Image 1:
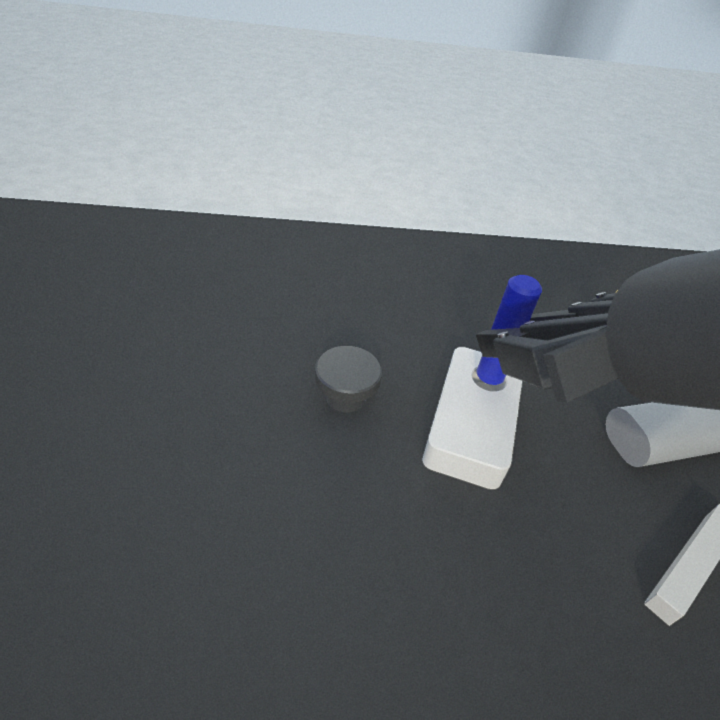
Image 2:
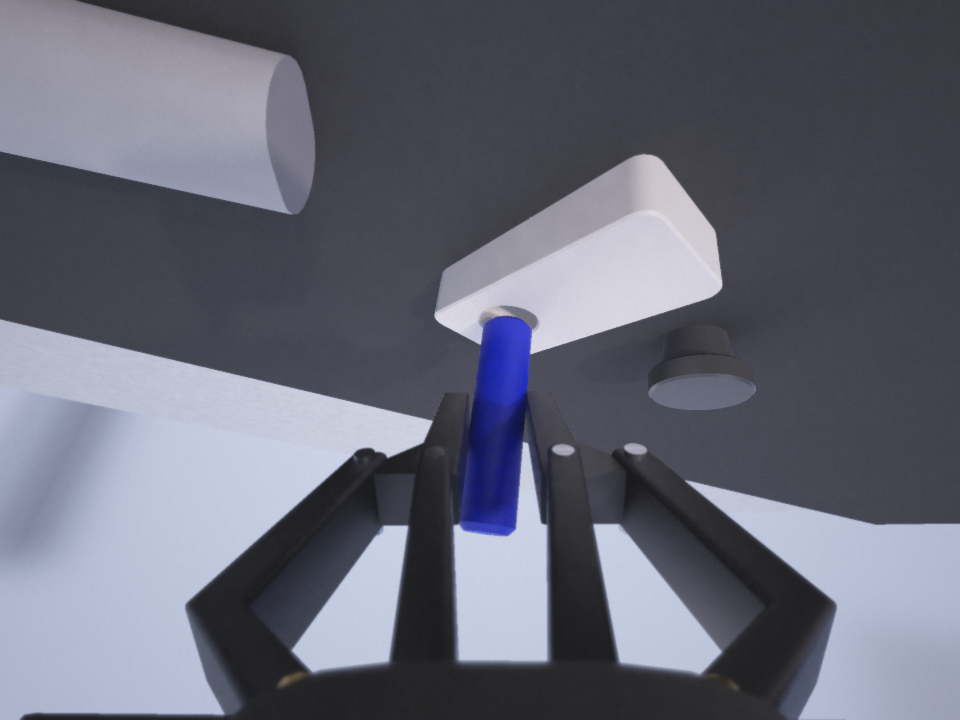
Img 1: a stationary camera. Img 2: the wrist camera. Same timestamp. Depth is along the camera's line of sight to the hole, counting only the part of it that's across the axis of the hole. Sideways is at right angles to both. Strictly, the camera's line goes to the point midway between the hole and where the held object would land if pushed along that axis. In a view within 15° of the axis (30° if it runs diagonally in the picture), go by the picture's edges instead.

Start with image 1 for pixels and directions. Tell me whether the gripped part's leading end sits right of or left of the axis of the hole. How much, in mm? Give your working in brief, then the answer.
Leading end at (489, 376), hole at (489, 378)
Gap along the axis ≈ 1.0 mm
Pushed straight in, it lands at (489, 378)
Its miss has a component of 0.1 px left
Scale that way ≈ 1.79 px/mm
Offset = 0.1 / 1.79 = 0.1 mm
=> 0.1 mm left

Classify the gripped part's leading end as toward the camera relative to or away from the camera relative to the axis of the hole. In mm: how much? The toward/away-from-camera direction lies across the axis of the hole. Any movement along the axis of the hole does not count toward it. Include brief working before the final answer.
Image 1: leading end at (489, 376), hole at (489, 378)
Image 2: leading end at (508, 325), hole at (508, 322)
Let g be the gap along the axis, d the offset away from image 1's camera, and s the offset to the right in image 1
s ≈ -0.1 mm
In image 1 it looks 0.9 mm out along the axis: 0.74 g + 0.67 d = 0.9
In image 2 it looks -0.1 mm across the axis (right is positive): -0.76 d - 0.64 s = -0.1
Solving: g = 1.0 mm, d = 0.2 mm
=> 0.2 mm away
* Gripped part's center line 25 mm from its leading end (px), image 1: (502, 344)
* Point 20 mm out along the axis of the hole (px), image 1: (499, 352)
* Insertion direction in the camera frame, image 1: [-0.10, 0.72, 0.69]
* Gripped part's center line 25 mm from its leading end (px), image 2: (500, 394)
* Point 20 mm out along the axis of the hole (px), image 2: (502, 376)
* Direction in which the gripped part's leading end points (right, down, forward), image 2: [0.12, -0.90, 0.41]
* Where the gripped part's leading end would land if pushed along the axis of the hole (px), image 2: (508, 322)
